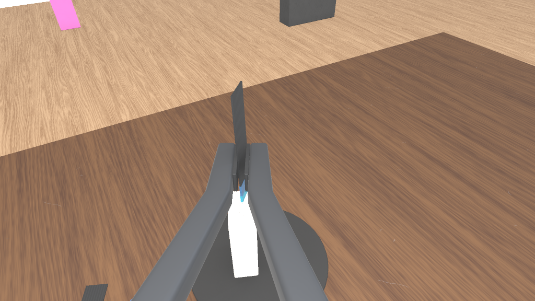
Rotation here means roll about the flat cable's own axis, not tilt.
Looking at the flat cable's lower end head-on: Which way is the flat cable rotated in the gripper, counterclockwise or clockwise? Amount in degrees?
15° counterclockwise
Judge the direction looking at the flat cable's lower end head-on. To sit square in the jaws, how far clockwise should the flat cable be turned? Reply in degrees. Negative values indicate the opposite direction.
15
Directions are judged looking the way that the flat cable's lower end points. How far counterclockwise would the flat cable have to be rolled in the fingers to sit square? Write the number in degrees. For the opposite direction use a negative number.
15
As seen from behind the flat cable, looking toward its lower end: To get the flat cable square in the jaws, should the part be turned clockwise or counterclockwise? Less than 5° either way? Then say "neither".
counterclockwise
